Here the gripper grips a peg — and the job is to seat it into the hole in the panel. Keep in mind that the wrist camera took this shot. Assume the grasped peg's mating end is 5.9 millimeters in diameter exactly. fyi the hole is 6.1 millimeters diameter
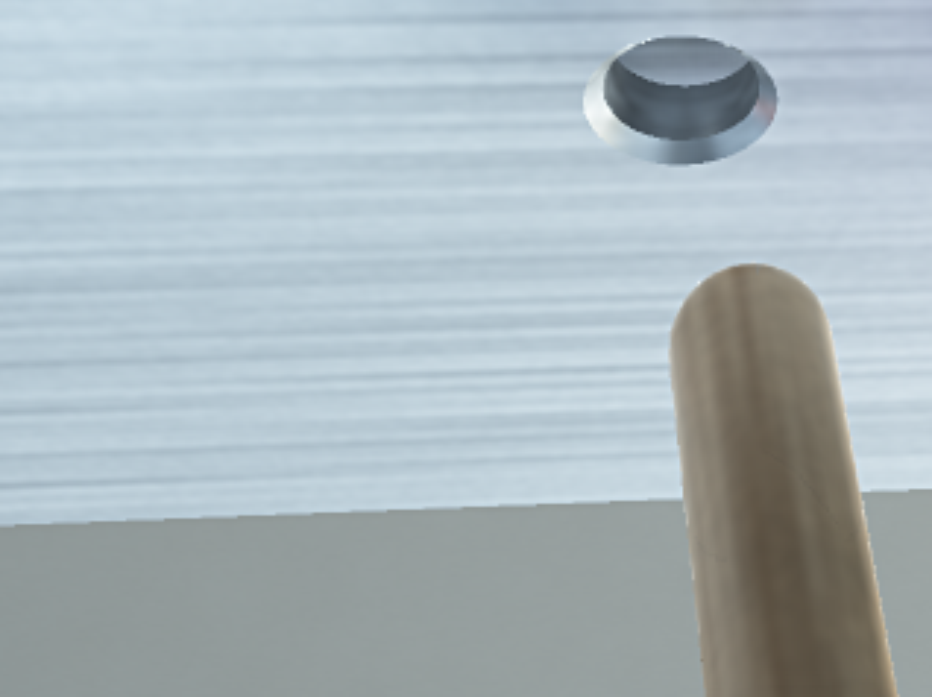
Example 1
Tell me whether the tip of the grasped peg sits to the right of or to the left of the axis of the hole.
Right
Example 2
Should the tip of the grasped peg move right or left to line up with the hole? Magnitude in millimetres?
Left, 2.5 mm
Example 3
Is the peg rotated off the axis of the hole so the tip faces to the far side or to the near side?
Far side
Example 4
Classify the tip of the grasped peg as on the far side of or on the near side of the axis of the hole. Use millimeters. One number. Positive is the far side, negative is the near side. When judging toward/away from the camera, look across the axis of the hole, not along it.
1.1
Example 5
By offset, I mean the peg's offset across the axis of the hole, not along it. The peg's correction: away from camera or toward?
Toward the camera.
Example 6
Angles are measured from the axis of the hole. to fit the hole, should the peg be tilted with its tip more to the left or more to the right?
right
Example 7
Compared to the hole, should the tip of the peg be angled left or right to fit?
Right.
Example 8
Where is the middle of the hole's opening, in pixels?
(681, 102)
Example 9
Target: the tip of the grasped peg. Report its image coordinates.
(741, 284)
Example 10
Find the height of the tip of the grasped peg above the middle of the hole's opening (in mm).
7.8 mm
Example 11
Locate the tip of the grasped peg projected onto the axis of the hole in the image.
(673, 266)
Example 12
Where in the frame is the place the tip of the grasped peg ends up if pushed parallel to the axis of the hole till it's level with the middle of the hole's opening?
(744, 121)
